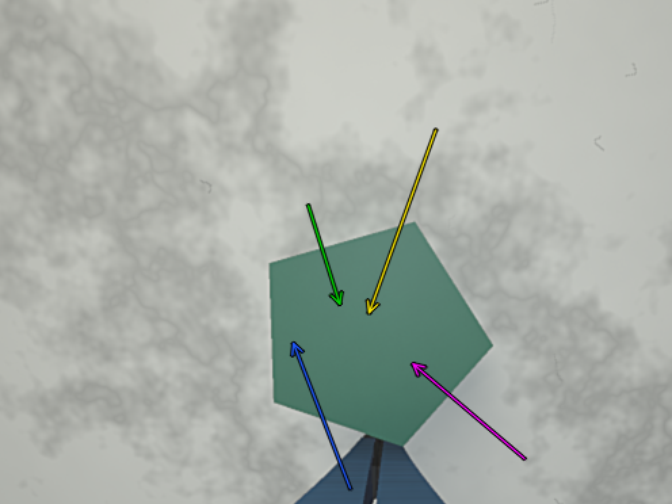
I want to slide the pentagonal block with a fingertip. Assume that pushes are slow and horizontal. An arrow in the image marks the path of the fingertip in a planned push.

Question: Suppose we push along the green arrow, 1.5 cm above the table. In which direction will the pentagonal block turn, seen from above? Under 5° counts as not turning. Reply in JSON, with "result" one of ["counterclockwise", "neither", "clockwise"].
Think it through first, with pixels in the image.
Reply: The push goes from (308, 205) to (339, 304).
In the image, it goes mostly down.
The center of mass is at (375, 323). Projected to the push's height, it's at (376, 319).
The push's line passes left of the center of mass.
Pushing down, left of the center of mass, turns it counterclockwise.
Answer: {"result": "counterclockwise"}
